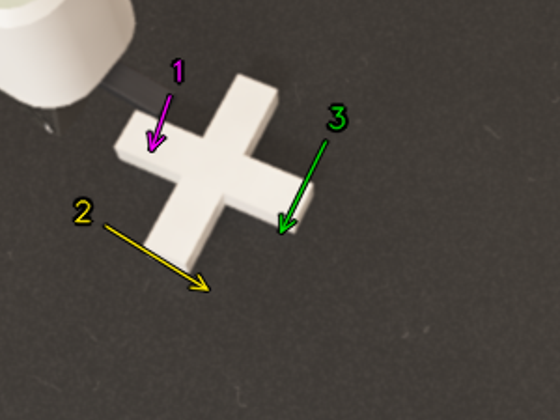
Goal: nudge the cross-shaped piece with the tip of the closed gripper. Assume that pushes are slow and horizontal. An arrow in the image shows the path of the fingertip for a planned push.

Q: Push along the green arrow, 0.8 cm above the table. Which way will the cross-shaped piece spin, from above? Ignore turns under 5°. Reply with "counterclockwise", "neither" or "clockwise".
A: clockwise
